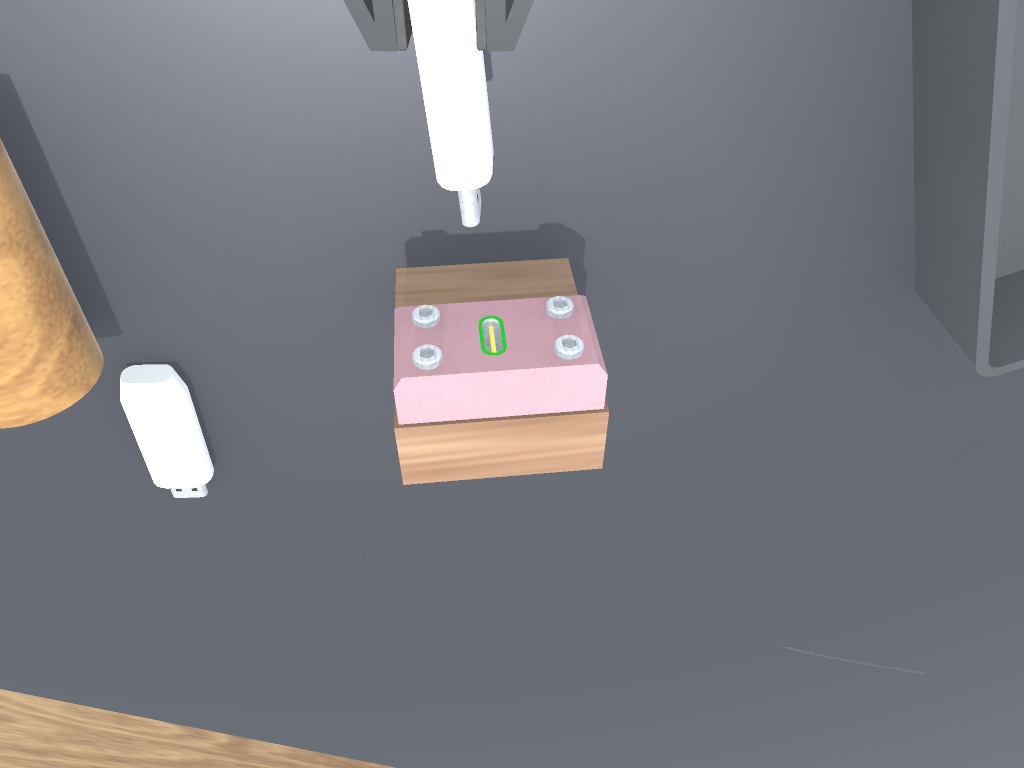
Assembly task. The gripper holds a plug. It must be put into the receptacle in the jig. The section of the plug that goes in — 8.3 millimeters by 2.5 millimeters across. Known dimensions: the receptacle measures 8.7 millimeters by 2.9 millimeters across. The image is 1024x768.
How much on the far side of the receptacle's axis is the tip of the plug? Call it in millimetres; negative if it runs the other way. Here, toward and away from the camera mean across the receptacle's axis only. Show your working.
Tip at (472, 213), receptacle at (492, 335)
Gap along the axis ≈ 22.8 mm
Pushed straight in, it lands at (477, 333)
Its miss has a component of 2.0 px farther from the camera
Scale that way ≈ 3.95 px/mm
Offset = 2.0 / 3.95 = 0.5 mm
Answer: 0.5
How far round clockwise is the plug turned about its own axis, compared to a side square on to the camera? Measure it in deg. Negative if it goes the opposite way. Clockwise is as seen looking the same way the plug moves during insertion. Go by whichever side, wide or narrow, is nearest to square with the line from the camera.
6
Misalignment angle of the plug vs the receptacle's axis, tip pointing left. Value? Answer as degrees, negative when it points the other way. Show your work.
Tip at (472, 213)
20 mm back along its center line: (453, 73)
If it were straight, that would be at (466, 75)
The difference has a component of 12.5 px left
At about 7.91 px/mm, that's 12.5 / 7.91 = 1.6 mm
Its back end leans asin(1.6 / 20) = 5° that way, so its tip points right
Answer: -5
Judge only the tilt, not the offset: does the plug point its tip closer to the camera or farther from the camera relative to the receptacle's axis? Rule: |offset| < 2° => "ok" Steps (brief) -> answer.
If it were straight, the plug would be seen about 58° from end-on
It's seen about 61° from end-on
Its back end leans 61 - 58 = 3° farther from the camera, so its tip points closer to the camera
Answer: closer
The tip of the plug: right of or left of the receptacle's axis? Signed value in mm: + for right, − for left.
-2.4
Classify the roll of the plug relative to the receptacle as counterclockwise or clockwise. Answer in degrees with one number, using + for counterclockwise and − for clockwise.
-6
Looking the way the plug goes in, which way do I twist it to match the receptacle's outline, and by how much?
Counterclockwise, 6°
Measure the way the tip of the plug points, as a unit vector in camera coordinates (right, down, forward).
[0.08, 0.74, 0.66]
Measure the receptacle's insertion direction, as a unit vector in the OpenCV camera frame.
[0.00, 0.72, 0.69]
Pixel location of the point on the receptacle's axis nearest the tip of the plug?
(489, 214)
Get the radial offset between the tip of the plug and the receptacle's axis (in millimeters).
2.5
